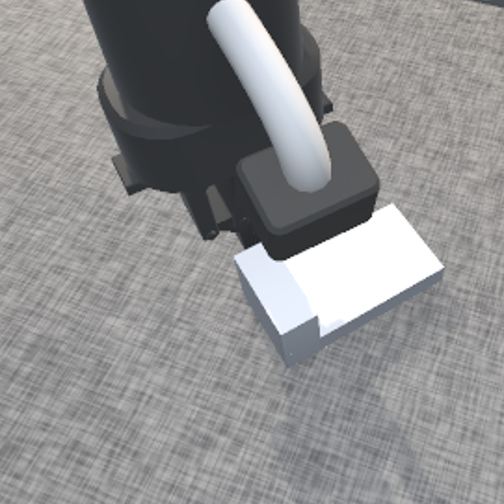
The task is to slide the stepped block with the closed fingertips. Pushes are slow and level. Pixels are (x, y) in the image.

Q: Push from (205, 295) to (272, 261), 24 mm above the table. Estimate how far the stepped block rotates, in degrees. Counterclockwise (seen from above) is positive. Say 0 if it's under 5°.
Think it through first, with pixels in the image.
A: In the image, it goes mostly right.
The center of mass is at (326, 284). Projected to the push's height, it's at (325, 271).
The push's line passes above the center of mass.
Pushing right, above the center of mass, turns it clockwise.
Answer: -9
